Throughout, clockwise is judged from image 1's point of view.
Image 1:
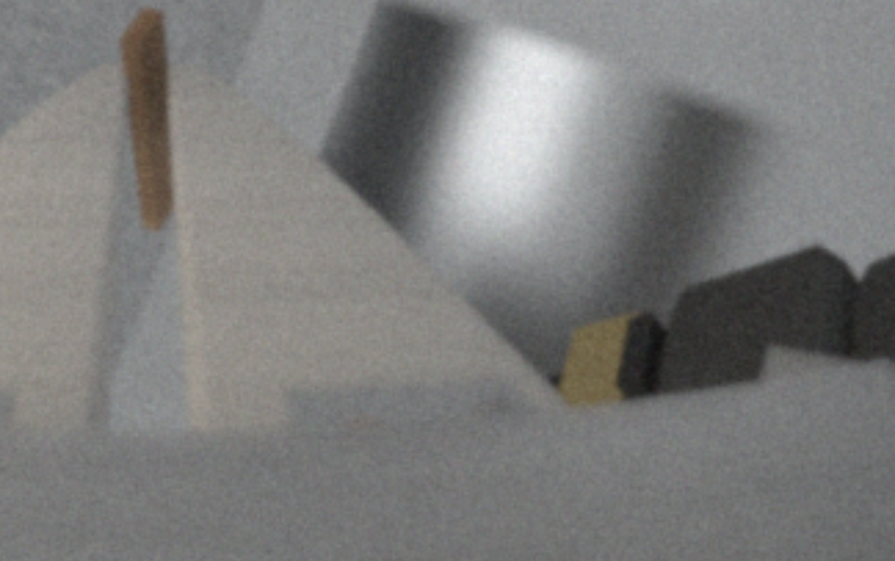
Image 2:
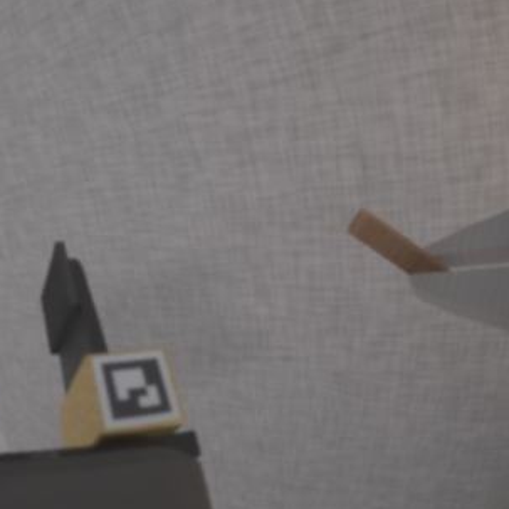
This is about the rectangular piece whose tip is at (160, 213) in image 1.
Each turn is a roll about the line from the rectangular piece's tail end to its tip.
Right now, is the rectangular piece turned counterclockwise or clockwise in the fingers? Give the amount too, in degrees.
27 degrees clockwise
